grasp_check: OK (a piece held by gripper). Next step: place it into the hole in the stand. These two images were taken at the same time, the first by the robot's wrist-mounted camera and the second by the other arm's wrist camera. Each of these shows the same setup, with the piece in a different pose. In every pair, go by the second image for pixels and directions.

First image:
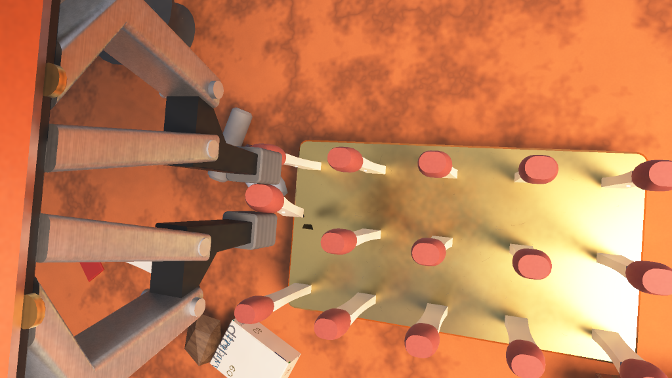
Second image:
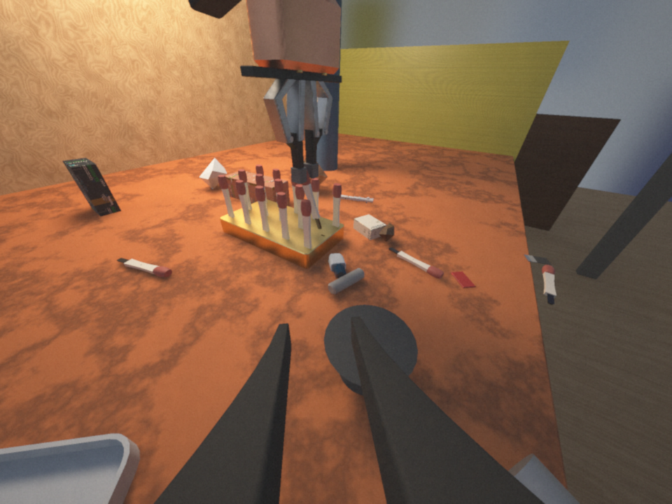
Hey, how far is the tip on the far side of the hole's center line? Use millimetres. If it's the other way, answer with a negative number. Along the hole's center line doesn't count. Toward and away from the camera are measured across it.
-4.9
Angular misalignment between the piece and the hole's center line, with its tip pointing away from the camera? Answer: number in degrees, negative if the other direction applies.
-1
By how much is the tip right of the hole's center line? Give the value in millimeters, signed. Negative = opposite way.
-3.8
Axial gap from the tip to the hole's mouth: 12.4 mm

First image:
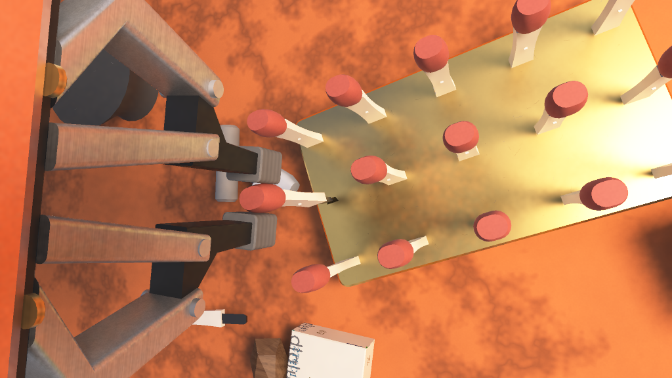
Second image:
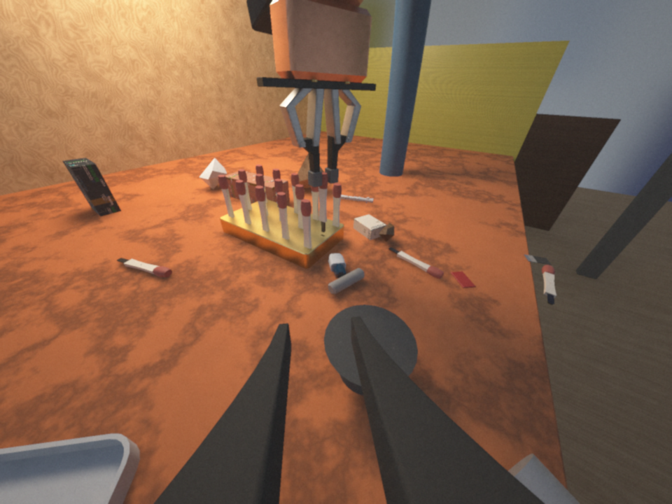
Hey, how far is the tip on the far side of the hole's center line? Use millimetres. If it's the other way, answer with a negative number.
-0.1
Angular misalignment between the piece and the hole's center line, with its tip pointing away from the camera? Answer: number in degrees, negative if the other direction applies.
0
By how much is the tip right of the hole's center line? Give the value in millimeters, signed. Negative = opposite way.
0.1
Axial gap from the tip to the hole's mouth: 5.2 mm

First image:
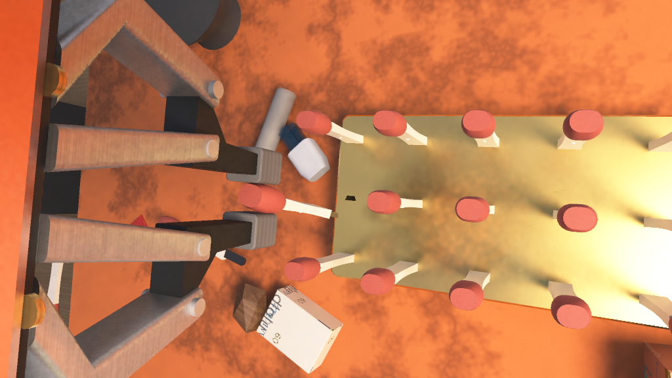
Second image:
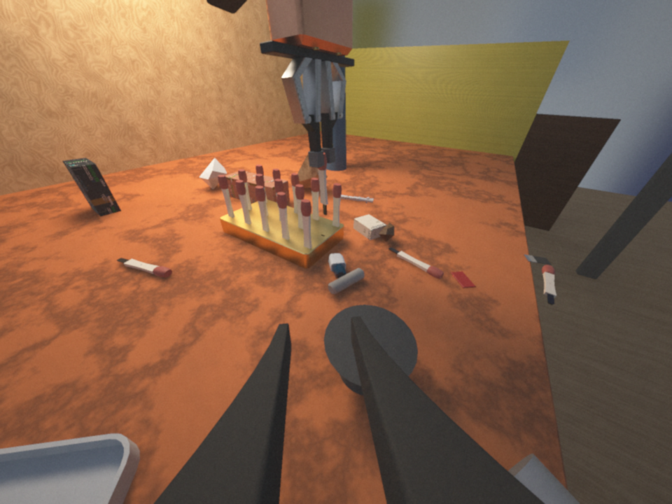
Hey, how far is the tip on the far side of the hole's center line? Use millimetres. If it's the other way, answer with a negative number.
8.1
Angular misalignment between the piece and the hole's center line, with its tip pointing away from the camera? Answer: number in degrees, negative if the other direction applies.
4
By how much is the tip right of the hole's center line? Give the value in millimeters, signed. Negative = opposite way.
2.7
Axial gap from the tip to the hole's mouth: 25.1 mm

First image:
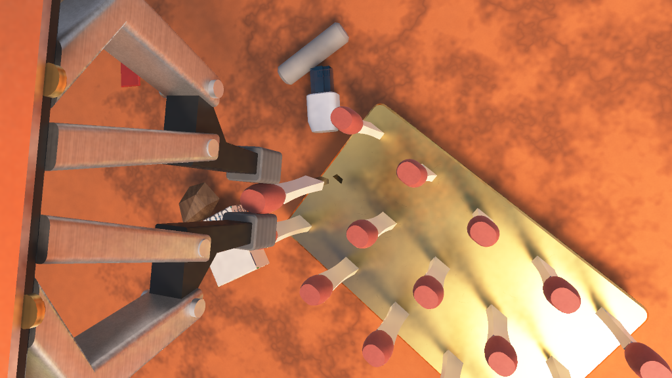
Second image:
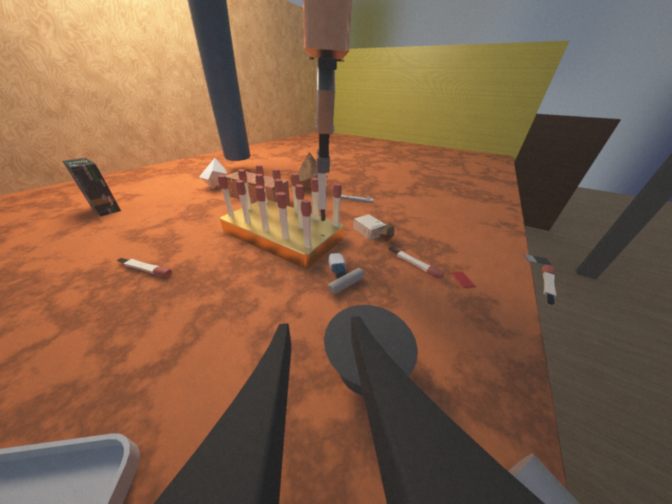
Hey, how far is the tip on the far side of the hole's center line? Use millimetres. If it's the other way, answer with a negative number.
0.1
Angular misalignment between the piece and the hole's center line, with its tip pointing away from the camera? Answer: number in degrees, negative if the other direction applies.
-4
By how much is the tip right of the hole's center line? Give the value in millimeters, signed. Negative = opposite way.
0.1
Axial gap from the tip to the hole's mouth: 20.8 mm

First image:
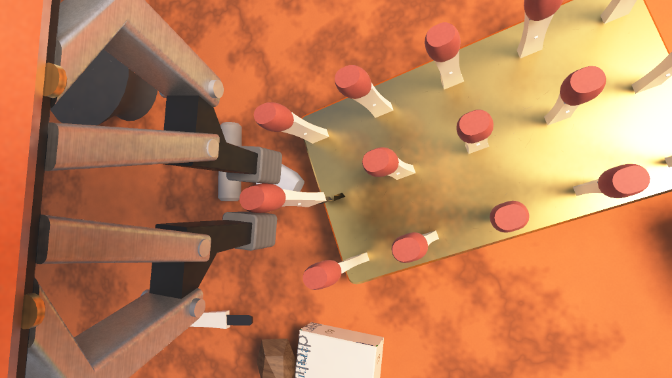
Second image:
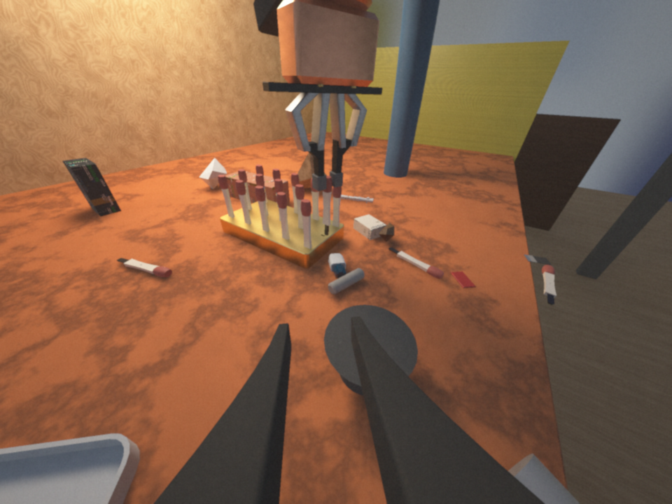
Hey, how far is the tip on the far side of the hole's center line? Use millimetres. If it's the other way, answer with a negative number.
-2.9
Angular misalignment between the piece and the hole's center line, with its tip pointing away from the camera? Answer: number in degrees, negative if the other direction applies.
0
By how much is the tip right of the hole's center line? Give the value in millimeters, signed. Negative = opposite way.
4.4
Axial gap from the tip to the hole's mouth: 2.4 mm

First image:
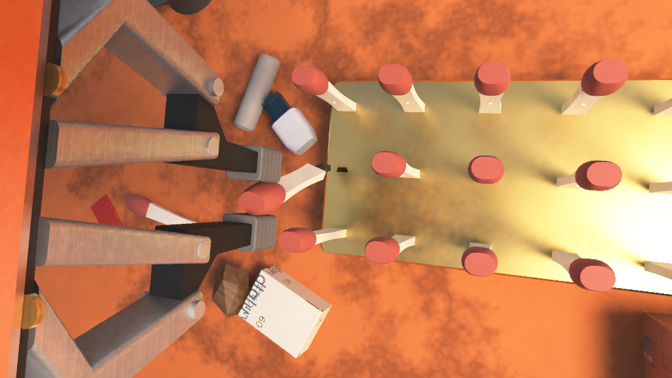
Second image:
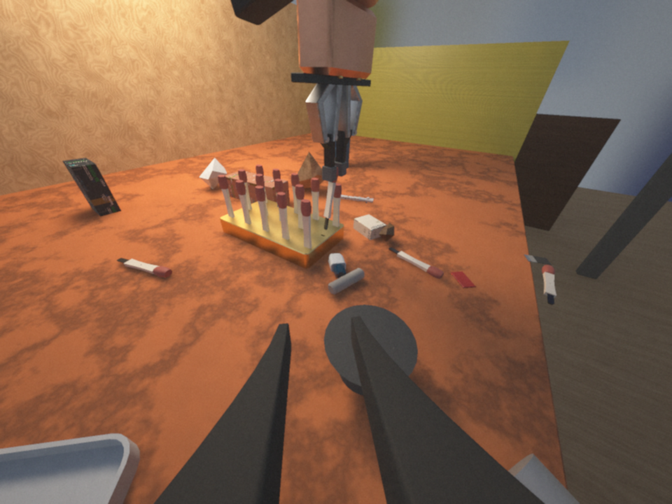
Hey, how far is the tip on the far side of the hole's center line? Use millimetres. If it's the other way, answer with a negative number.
-3.2
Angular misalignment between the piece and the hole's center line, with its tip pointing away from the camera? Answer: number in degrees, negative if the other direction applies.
-13
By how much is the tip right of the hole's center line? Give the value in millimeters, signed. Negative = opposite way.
3.1
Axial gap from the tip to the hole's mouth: 10.8 mm
